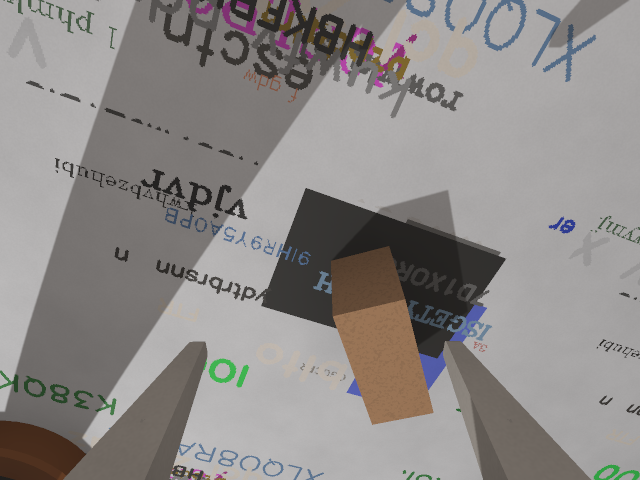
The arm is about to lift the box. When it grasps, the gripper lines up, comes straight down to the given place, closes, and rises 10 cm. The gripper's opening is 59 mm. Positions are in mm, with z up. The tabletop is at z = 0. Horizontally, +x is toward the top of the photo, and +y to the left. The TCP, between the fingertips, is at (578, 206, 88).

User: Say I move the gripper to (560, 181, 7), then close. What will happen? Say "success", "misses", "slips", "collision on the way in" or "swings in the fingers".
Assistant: slips
